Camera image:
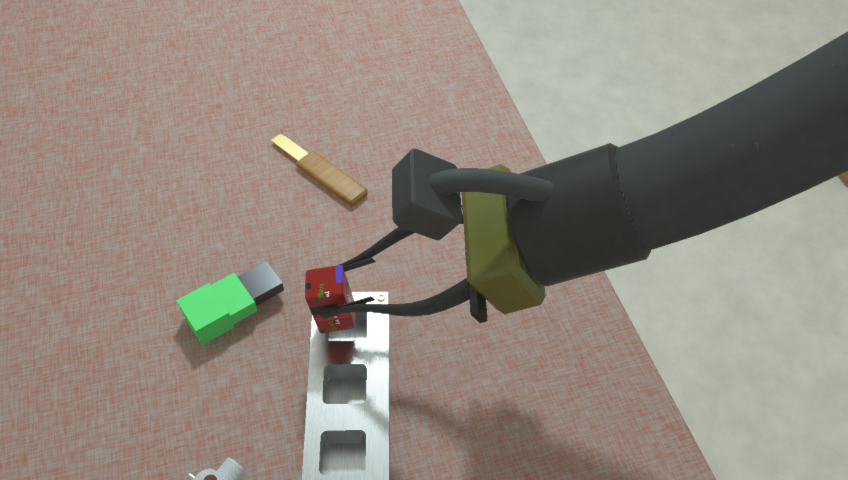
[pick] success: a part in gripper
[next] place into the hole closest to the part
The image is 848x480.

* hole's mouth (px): (346, 322)
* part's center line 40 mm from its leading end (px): (324, 283)
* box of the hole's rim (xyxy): [325, 304, 367, 340]
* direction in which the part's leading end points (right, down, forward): [0.14, 0.65, 0.74]
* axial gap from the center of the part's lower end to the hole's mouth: 12.8 mm
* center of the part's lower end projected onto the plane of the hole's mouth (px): (338, 325)
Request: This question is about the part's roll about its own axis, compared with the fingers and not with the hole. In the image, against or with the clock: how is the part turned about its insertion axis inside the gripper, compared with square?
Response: against the clock
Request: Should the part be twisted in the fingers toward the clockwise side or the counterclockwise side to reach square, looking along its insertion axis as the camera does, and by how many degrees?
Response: the clockwise side, 5 degrees
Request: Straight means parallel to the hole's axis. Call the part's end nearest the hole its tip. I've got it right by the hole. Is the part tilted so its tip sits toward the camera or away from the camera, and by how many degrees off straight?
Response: Tip toward the camera, 6°
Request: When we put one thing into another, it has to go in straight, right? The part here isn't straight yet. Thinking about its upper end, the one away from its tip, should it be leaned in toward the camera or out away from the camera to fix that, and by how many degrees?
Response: In toward the camera, 6 degrees.
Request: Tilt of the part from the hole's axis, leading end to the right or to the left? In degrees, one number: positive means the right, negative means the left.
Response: 8
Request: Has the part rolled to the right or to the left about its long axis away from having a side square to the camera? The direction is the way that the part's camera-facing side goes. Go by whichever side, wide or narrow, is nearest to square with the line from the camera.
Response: left
